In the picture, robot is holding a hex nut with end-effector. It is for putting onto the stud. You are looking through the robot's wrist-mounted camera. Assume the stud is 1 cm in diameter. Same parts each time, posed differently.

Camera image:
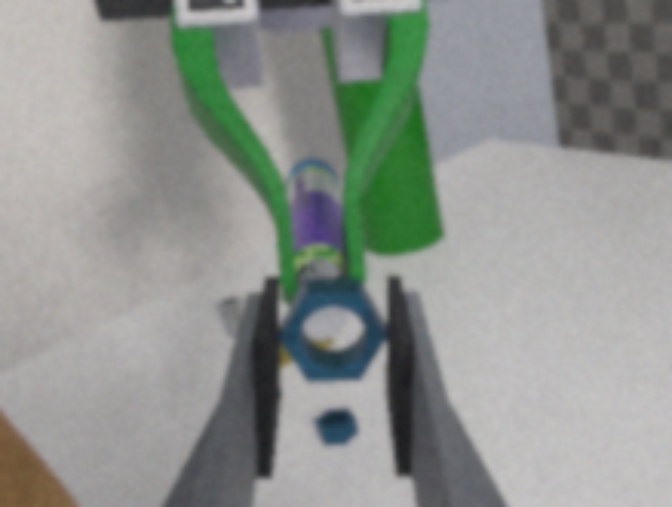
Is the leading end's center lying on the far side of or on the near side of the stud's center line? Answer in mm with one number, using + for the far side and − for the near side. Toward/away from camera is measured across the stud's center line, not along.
-4.7
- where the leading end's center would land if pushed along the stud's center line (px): (330, 293)

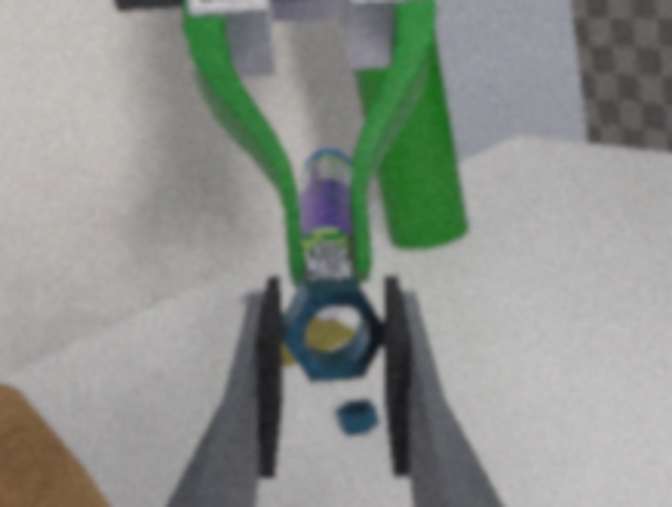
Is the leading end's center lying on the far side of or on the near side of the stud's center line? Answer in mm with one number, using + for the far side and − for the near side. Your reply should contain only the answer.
-2.5
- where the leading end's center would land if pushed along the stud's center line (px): (328, 285)

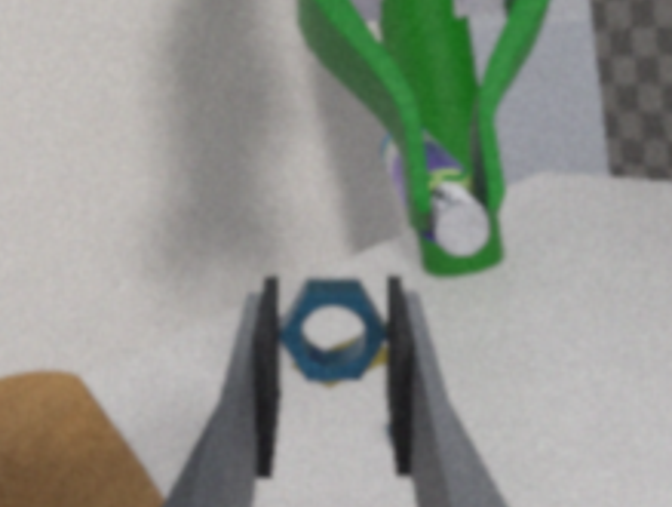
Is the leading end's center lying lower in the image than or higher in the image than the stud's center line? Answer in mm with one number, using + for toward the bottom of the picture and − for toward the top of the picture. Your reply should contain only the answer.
15.1
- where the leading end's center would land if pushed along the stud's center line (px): (332, 311)

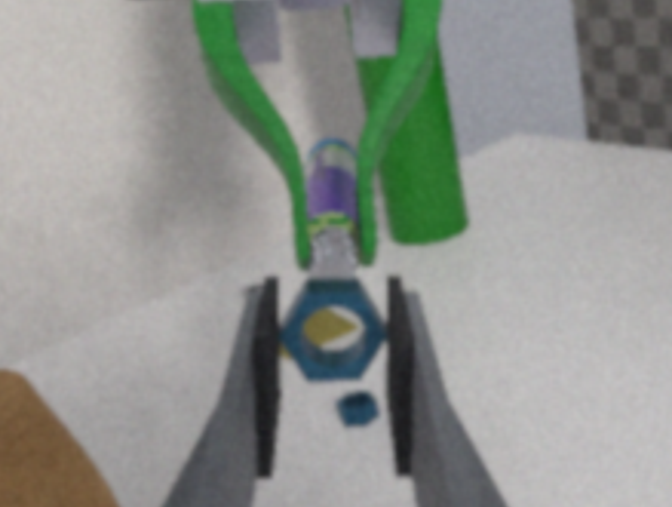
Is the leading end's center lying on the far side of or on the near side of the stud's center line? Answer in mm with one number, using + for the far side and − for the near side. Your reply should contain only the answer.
0.0
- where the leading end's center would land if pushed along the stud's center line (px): (332, 279)

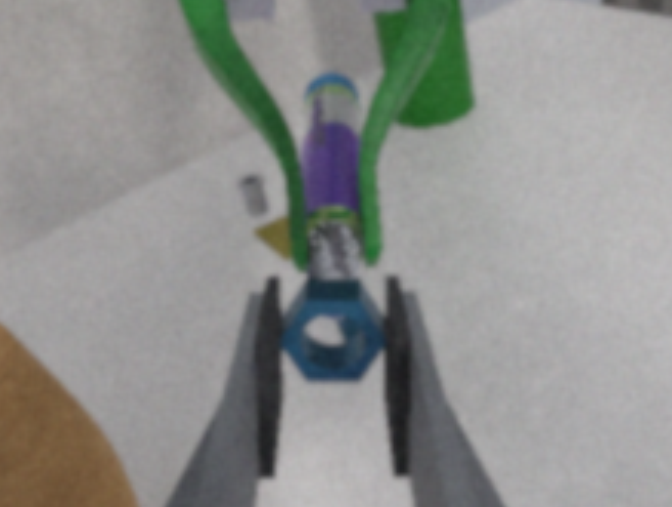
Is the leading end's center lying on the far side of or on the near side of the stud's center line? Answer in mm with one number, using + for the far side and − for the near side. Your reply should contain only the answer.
0.4
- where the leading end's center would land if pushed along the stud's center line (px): (333, 299)

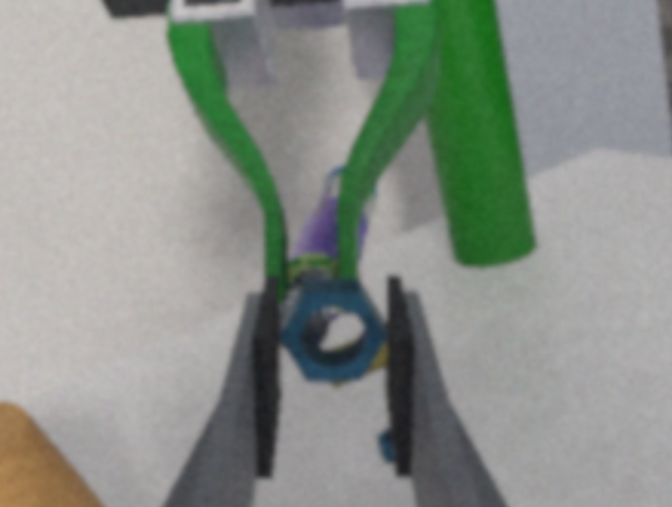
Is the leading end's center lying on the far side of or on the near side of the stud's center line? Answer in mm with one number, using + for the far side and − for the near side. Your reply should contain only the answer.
-4.1
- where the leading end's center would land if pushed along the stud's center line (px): (333, 318)

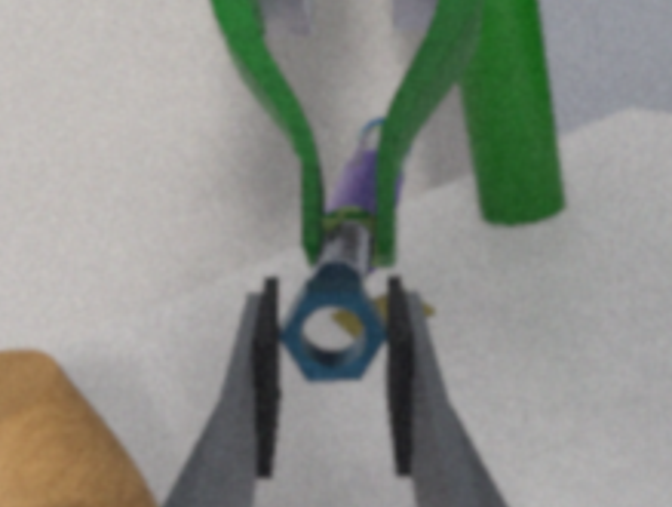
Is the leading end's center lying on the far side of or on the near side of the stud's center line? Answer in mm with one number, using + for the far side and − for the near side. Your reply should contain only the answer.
5.9
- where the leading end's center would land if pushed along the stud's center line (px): (334, 316)
